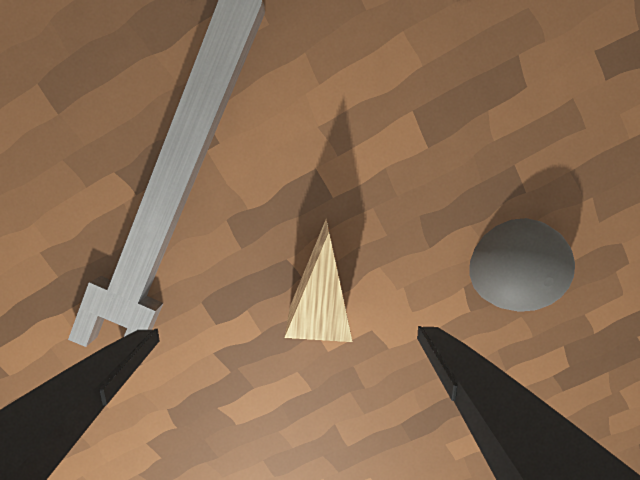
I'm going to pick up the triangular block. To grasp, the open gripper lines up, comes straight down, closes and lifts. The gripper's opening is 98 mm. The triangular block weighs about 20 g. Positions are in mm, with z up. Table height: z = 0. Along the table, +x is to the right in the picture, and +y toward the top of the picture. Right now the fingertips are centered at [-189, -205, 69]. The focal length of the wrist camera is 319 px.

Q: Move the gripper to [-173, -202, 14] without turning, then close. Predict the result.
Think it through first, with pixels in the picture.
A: Open fingertips: [236, 273] and [416, 271]
Their height above the table: 14 mm
Way in: clear.
The fingers overlap it by 19 mm from their tips.
Width at the pads: 17 mm
Once gripped, the pads press on it about 15° from head-on.
Weight: about 20 g
Center of mass: [321, 292], 10 mm horizontally from the middle of where it's gripped
The pads can hold that.
Answer: It's held firmly, and lifts cleanly.
